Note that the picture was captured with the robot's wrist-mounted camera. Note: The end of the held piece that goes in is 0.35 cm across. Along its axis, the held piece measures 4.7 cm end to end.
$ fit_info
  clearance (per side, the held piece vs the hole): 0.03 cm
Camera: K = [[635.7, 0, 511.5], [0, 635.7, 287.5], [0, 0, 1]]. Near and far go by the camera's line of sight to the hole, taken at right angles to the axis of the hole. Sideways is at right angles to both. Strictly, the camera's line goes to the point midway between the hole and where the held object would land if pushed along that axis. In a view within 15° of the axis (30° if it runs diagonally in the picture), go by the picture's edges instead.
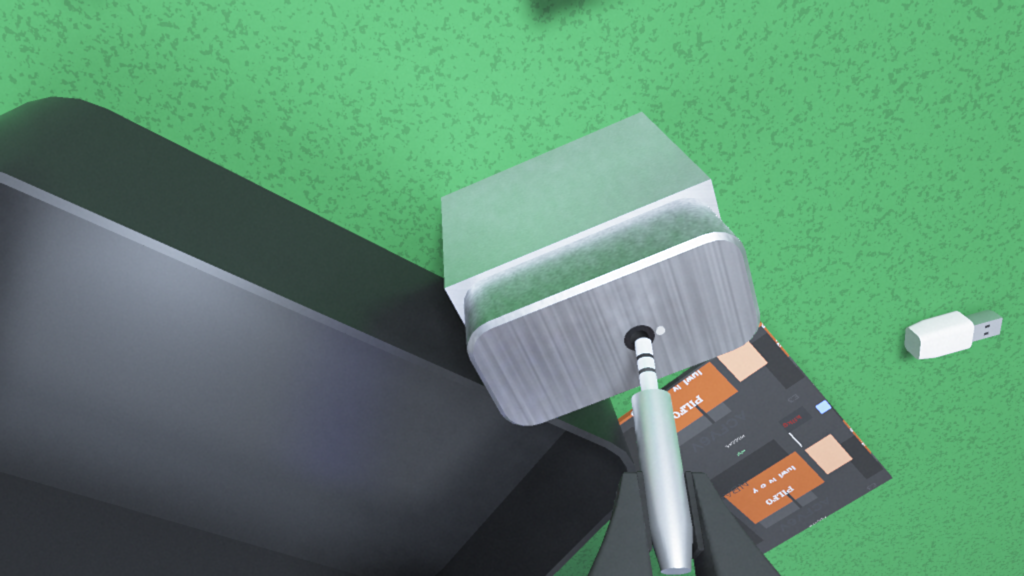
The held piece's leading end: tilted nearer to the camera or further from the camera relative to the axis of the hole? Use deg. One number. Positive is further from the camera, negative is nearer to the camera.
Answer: -17
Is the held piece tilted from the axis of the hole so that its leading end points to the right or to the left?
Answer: Right
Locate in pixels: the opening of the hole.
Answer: (639, 338)
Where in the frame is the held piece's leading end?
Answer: (642, 340)
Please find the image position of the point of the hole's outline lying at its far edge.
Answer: (642, 344)
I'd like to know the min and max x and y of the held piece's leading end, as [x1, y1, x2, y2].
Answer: [636, 337, 648, 343]
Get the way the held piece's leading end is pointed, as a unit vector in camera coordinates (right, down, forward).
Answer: [0.00, -0.80, 0.60]
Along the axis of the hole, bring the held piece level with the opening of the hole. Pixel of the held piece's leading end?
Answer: (640, 336)
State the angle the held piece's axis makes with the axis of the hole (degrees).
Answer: 23
